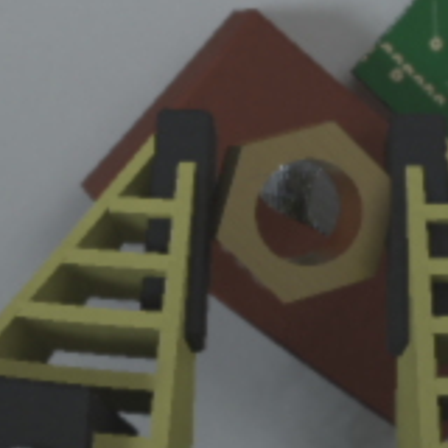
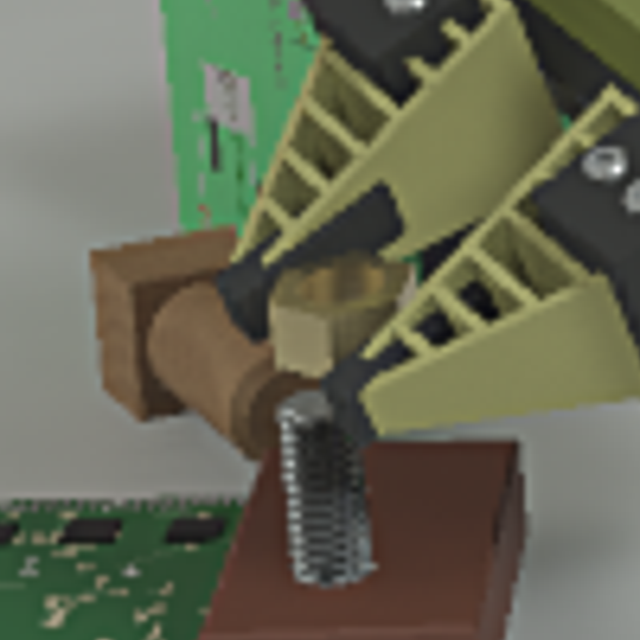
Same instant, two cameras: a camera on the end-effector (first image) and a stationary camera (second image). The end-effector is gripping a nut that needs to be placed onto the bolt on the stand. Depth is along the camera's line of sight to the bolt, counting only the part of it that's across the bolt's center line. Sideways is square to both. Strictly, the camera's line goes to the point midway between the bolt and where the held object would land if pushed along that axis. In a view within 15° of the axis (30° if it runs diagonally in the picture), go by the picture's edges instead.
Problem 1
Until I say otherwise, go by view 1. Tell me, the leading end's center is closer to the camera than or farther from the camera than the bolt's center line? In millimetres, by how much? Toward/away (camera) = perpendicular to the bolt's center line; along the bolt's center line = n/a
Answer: 9 mm closer

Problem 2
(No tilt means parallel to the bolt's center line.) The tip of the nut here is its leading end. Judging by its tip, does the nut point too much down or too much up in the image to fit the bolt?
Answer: down

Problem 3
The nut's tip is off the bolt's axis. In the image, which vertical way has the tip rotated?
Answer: Down
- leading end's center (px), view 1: (288, 207)
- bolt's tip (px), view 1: (347, 200)
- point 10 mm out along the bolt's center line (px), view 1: (380, 213)
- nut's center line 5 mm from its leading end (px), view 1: (300, 210)
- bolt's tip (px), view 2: (318, 402)
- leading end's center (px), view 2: (350, 349)
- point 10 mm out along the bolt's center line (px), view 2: (311, 323)
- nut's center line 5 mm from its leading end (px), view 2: (345, 311)
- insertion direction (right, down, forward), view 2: [0.08, 0.98, 0.18]
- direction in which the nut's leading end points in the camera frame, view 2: [0.12, 0.95, 0.28]
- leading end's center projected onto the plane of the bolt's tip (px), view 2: (356, 424)
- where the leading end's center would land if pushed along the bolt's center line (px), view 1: (263, 194)
